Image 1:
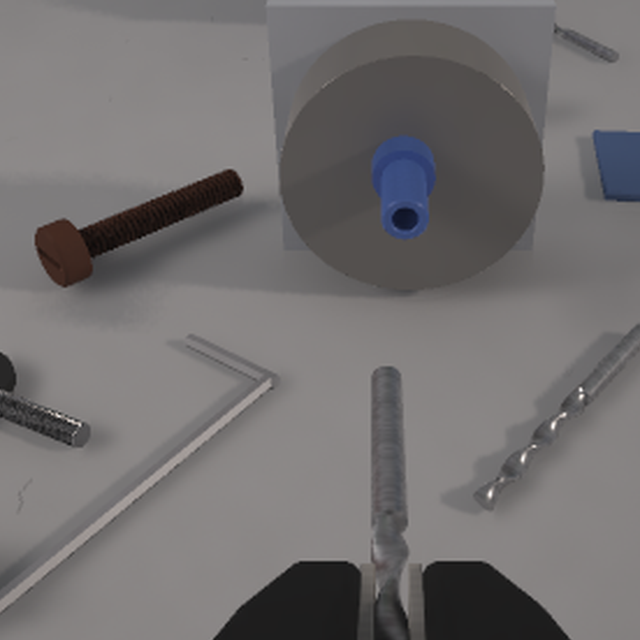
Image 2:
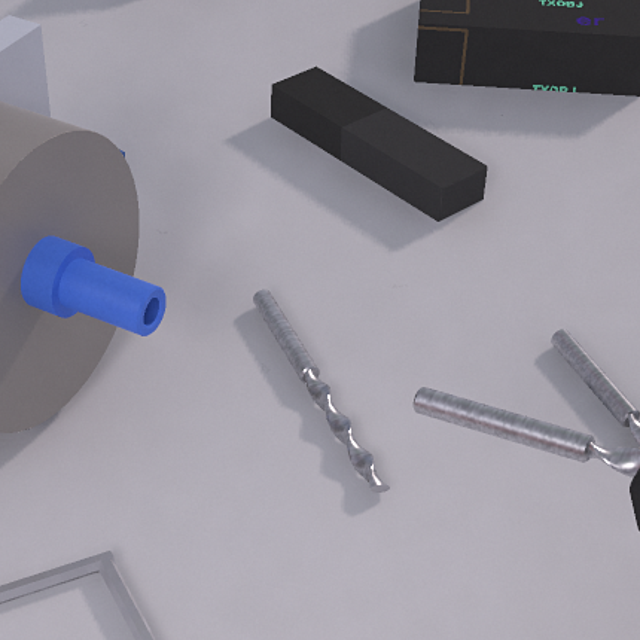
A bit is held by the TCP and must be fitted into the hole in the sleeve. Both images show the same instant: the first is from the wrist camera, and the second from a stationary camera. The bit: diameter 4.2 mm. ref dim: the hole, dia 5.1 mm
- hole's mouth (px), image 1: [405, 220]
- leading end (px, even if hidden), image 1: [386, 376]
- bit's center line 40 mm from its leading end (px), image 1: [391, 613]
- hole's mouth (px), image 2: [153, 312]
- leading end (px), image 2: [417, 399]
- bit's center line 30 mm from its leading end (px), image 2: [603, 453]
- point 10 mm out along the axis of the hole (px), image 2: [202, 330]
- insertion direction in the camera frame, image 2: [-0.87, -0.36, 0.35]
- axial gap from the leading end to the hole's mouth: 5.17 cm
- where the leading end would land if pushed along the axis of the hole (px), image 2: [139, 296]
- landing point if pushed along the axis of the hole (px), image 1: [386, 194]
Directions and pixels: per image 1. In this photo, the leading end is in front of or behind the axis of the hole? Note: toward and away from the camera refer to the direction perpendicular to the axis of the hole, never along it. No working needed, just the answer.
in front
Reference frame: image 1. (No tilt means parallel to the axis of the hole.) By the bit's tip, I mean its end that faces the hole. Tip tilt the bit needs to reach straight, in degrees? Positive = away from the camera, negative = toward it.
-4°
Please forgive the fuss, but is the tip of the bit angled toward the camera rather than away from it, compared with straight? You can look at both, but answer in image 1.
No
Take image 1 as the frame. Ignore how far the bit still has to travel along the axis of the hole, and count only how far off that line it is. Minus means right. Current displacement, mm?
3.5 mm
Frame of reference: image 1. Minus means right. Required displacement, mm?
-3.5 mm
